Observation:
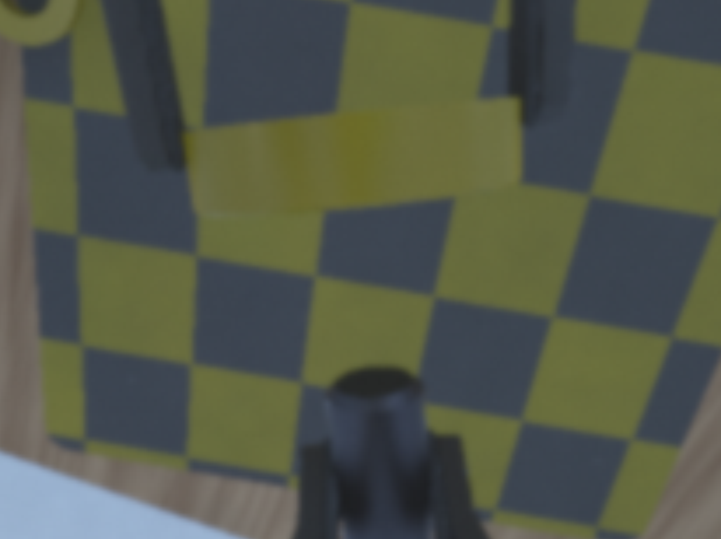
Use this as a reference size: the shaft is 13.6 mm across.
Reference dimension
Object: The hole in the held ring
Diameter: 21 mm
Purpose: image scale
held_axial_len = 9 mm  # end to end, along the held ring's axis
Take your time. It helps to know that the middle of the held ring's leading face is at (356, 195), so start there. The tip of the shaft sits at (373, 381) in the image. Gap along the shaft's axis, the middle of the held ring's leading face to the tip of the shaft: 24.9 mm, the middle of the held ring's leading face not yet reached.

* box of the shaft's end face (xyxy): [333, 365, 413, 398]
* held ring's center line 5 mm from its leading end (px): (352, 150)
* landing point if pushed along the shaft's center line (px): (373, 388)
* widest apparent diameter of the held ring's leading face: 327 px
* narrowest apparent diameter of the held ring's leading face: 22 px

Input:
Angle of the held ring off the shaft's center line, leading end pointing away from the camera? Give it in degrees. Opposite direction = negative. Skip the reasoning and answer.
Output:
-9

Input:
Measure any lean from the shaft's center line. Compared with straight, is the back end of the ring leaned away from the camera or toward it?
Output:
Away from the camera
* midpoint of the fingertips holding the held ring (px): (351, 140)

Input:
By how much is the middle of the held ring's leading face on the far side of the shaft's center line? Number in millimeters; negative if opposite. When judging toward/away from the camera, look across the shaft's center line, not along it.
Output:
-2.4

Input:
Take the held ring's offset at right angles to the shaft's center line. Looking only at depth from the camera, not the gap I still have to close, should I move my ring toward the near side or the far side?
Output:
Toward the far side.
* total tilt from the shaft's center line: 9°
